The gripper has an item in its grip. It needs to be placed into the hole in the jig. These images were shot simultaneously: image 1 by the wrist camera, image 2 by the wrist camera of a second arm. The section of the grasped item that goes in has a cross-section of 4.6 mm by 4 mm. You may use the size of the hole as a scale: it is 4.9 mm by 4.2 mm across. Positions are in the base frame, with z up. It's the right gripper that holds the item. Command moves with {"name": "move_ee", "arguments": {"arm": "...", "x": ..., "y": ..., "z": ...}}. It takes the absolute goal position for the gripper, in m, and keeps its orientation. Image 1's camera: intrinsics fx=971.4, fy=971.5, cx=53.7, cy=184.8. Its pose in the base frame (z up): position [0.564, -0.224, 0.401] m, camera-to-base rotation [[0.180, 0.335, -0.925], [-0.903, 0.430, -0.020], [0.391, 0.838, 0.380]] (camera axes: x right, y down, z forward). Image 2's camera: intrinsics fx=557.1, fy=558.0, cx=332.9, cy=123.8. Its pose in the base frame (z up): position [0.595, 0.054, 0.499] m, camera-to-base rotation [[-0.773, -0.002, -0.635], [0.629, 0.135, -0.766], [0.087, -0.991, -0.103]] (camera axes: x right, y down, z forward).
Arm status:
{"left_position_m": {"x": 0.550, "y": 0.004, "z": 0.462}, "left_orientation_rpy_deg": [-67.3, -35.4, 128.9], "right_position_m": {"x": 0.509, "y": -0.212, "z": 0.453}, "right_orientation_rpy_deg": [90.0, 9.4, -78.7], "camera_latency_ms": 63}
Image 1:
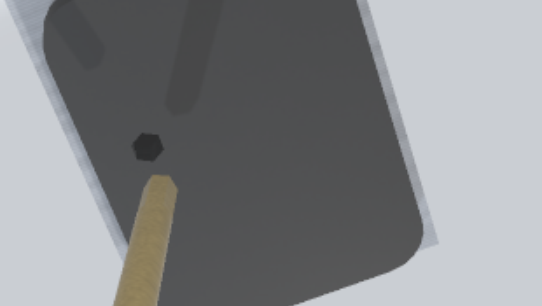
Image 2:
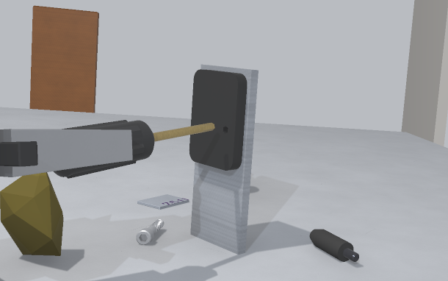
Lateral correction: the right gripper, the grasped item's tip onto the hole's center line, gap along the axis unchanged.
{"name": "move_ee", "arguments": {"arm": "right", "x": 0.509, "y": -0.212, "z": 0.451}}
